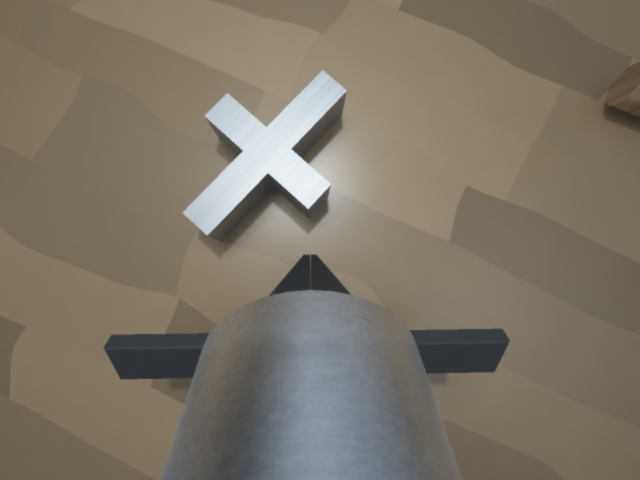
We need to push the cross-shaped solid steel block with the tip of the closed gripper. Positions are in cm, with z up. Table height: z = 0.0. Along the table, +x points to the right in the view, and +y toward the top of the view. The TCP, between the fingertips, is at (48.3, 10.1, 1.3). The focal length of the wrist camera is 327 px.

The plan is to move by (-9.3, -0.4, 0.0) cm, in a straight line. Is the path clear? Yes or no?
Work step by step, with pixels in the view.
Path of the gripper's tip: (310, 263) to (105, 272)
Height above the table: 1.3 cm to 1.3 cm
Nothing is in the way.
Answer: Yes
